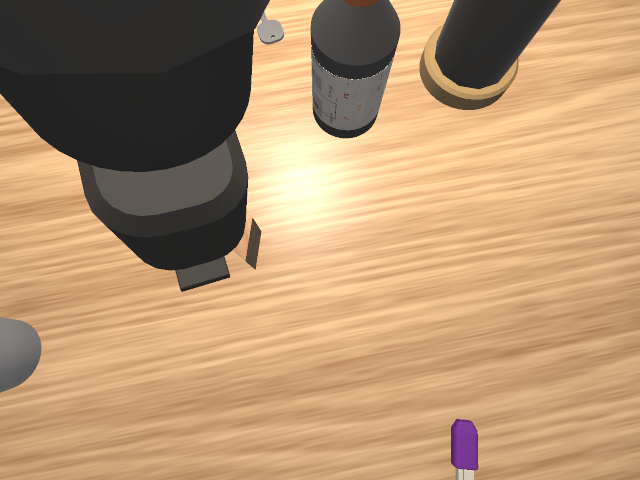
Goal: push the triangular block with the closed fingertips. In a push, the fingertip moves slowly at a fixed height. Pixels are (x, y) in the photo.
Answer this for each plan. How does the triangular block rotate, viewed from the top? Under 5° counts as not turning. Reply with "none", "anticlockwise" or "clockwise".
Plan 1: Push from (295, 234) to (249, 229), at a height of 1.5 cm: anticlockwise
